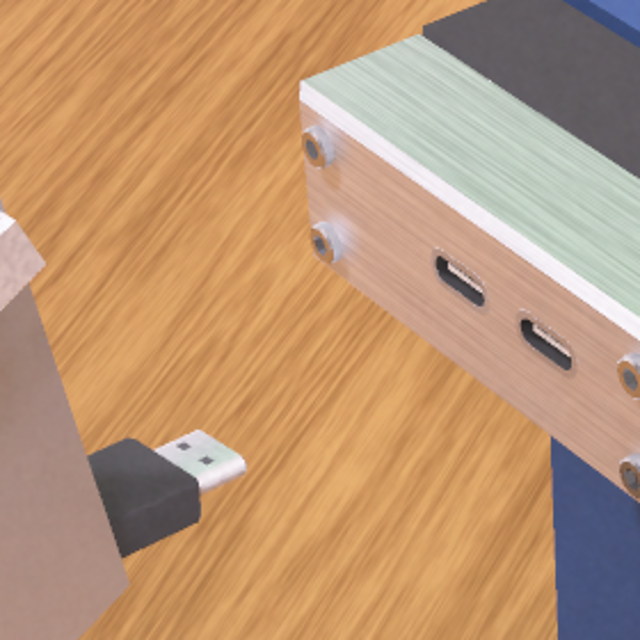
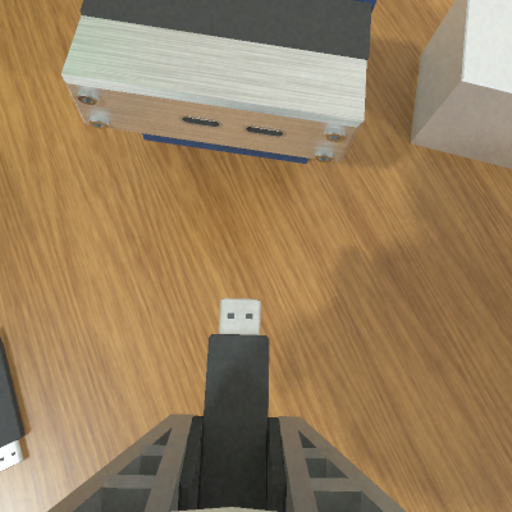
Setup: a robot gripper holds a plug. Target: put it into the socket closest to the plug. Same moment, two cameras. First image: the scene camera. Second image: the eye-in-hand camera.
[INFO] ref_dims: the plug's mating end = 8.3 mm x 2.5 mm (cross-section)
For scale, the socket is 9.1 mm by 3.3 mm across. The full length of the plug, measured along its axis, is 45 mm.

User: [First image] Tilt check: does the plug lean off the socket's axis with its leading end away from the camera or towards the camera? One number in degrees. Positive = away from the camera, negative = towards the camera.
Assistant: 7
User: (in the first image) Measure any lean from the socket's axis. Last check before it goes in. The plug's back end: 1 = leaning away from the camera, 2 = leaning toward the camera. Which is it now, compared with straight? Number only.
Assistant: 2
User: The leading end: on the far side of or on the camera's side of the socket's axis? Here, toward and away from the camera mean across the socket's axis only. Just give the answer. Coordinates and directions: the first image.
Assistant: camera's side
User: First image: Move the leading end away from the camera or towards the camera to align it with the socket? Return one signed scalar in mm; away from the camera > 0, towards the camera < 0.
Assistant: 3.1
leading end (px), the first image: (222, 451)
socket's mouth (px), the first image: (546, 344)
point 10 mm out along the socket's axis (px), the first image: (471, 379)
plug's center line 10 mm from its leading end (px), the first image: (142, 489)
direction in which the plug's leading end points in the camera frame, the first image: [0.71, -0.38, 0.59]
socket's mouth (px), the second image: (264, 131)
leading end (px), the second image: (240, 300)
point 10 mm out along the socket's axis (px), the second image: (259, 169)
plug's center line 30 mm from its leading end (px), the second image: (233, 477)
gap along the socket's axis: 40.6 mm
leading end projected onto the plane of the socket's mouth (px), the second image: (265, 122)
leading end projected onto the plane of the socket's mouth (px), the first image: (543, 304)
